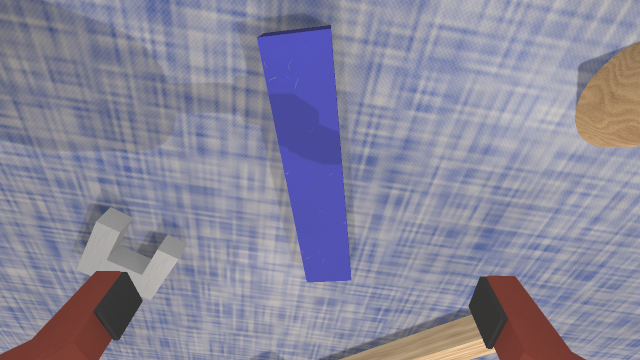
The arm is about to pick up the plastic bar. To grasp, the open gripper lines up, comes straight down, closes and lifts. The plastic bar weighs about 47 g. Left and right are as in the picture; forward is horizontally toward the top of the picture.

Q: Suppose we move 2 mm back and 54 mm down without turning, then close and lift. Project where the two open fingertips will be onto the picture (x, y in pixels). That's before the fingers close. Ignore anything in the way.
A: [199, 195] and [424, 195]

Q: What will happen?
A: The fingers miss it, and close on air.
